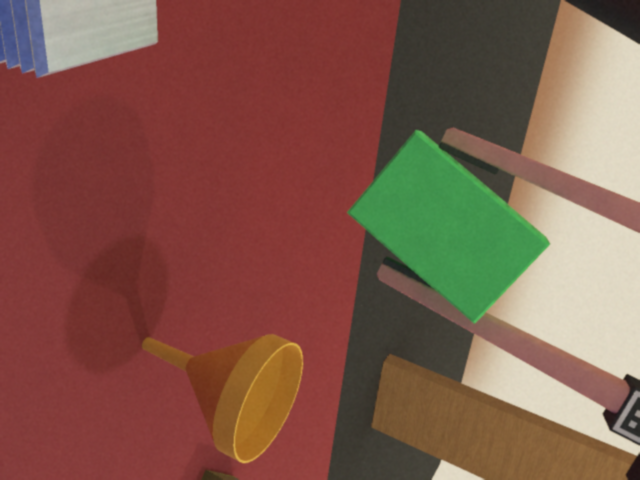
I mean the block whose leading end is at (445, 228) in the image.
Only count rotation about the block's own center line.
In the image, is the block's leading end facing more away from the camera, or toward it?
Toward
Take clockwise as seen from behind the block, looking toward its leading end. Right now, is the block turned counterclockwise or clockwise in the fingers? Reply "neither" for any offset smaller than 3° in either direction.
Counterclockwise
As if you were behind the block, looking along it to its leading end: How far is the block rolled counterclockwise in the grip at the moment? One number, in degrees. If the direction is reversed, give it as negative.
15
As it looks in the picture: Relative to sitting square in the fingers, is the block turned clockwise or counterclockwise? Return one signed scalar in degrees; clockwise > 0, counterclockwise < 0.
15
